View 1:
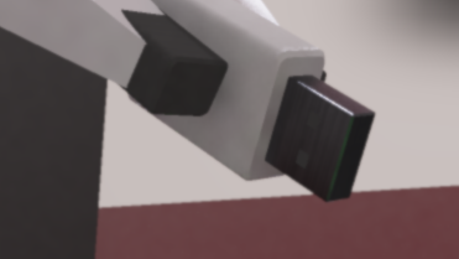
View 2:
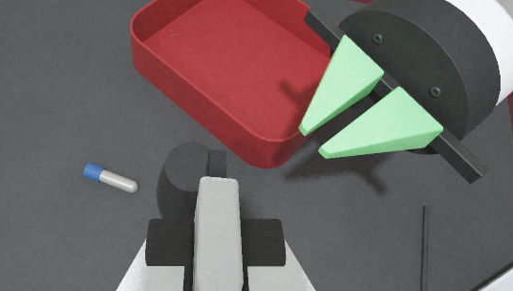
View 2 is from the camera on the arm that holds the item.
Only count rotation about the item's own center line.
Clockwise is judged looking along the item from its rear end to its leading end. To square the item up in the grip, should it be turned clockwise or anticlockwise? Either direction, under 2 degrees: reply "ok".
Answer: Anticlockwise

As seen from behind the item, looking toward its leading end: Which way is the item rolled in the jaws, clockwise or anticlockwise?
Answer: Clockwise
